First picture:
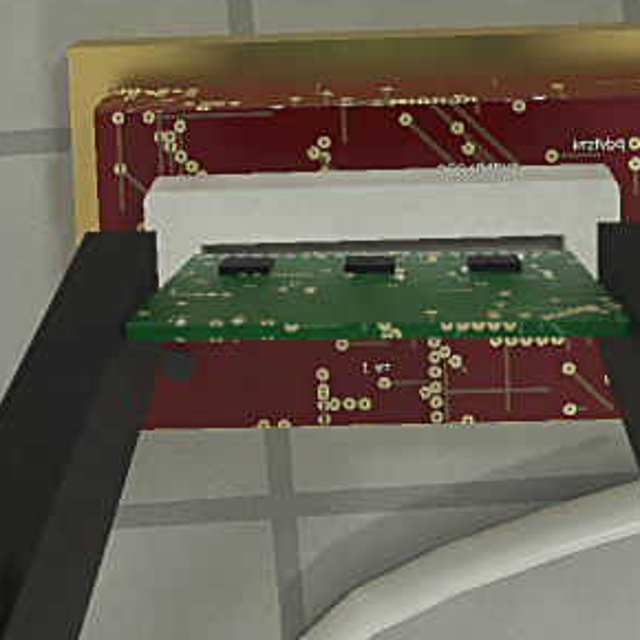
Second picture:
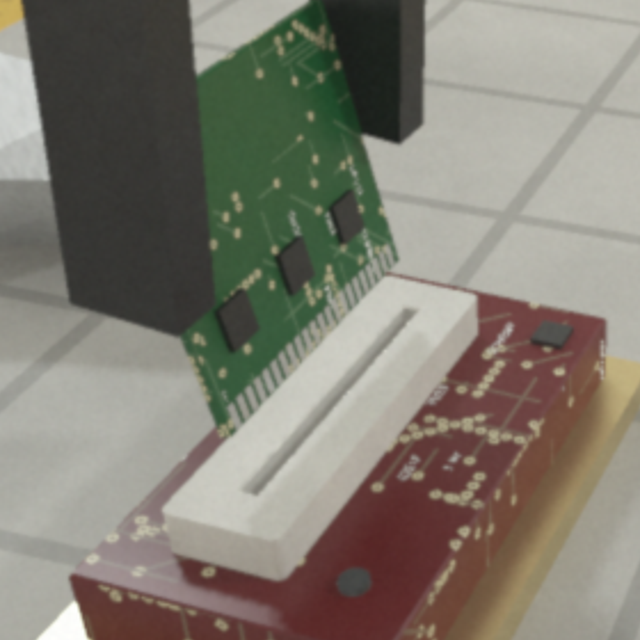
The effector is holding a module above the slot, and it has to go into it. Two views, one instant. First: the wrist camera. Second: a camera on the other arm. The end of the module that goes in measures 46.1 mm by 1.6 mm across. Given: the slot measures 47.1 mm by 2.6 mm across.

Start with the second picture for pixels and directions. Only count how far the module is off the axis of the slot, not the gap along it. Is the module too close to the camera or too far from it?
Too far
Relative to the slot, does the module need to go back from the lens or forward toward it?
Forward toward the lens, 1.0 mm.
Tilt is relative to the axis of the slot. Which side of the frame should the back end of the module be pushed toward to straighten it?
Right
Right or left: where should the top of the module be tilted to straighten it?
right
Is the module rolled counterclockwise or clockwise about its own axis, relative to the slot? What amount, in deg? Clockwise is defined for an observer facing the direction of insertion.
0.7 degrees clockwise
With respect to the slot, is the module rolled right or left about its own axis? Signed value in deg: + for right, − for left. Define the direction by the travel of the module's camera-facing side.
-0.7
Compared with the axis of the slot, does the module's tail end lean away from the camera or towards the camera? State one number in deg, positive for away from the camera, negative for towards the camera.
+5.9
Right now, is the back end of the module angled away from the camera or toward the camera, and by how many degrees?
Away from the camera, 5.9 degrees
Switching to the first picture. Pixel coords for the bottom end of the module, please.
(381, 258)
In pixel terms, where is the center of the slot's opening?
(382, 250)
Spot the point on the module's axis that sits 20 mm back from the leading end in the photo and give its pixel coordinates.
(379, 287)
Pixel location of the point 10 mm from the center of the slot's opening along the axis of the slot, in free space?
(382, 279)
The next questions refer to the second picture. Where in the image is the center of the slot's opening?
(337, 390)
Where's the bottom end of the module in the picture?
(318, 341)
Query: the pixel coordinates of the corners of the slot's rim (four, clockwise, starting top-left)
(403, 306), (418, 309), (257, 493), (239, 489)
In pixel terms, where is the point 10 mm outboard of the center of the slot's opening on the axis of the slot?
(330, 334)
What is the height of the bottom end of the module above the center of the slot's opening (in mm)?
8.4
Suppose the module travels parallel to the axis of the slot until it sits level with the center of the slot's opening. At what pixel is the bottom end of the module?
(324, 388)
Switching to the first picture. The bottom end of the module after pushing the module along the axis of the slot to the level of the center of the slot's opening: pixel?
(380, 235)
